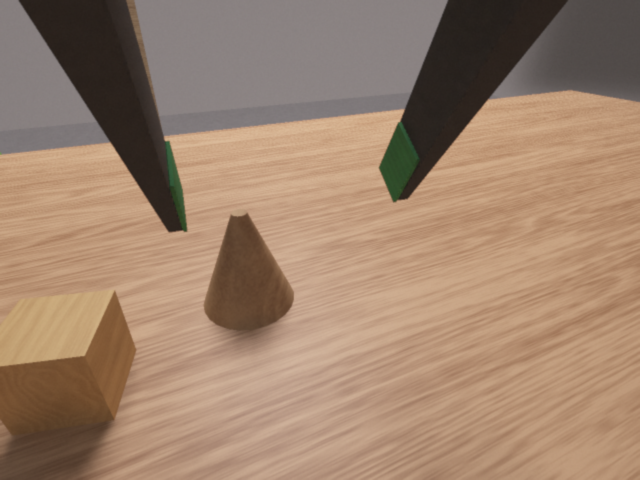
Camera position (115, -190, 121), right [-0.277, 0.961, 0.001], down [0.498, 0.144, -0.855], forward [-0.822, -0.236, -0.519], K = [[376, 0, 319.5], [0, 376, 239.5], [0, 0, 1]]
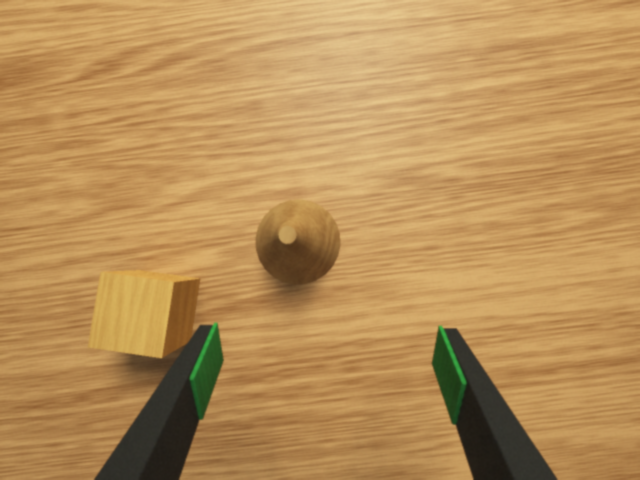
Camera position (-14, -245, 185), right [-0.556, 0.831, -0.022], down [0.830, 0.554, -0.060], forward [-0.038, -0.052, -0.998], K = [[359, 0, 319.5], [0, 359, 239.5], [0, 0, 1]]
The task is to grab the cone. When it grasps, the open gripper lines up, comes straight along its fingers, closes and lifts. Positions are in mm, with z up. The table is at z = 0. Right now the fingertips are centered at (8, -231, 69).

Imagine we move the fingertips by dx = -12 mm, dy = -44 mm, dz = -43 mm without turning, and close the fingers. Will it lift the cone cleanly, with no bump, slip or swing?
Yes.

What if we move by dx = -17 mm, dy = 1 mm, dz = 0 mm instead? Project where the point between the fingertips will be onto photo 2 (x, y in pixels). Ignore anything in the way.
(359, 299)
